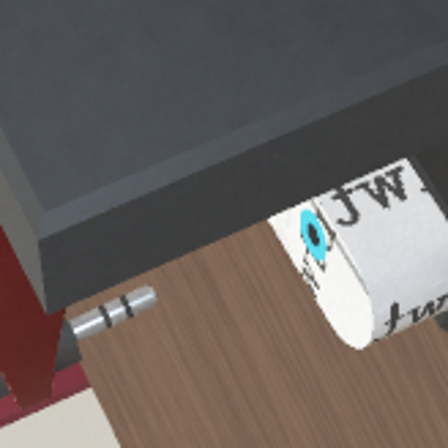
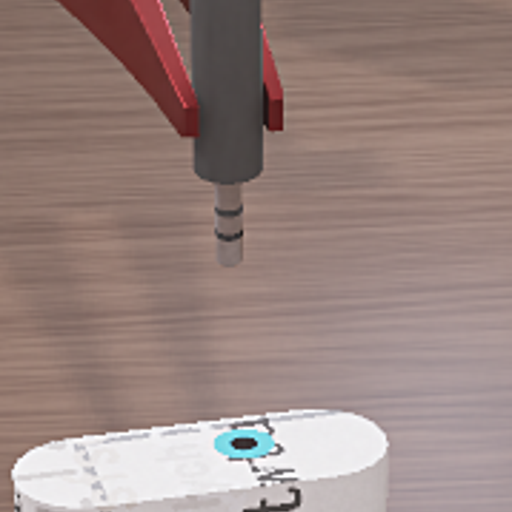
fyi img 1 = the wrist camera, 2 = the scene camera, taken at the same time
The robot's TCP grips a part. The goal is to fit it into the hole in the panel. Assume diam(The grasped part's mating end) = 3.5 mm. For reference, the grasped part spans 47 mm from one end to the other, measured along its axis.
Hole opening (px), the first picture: (313, 234)
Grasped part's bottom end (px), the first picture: (153, 294)
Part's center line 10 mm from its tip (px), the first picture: (94, 322)
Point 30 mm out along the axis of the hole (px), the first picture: (138, 312)
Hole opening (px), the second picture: (243, 443)
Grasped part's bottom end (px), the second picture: (229, 262)
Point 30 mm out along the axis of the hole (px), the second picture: (241, 239)
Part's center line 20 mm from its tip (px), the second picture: (227, 125)
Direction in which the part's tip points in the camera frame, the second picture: [0.00, 0.83, 0.55]
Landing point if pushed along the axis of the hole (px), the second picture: (231, 443)
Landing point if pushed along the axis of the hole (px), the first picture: (309, 225)
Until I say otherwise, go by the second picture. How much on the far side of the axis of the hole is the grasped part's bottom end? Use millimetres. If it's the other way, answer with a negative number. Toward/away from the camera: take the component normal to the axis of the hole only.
0.1
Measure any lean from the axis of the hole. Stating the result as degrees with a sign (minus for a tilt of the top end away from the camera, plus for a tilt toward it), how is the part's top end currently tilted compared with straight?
+5°
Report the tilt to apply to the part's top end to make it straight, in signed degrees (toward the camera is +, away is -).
-5°
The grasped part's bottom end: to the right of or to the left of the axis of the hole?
Left
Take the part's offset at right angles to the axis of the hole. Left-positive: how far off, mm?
1.6 mm
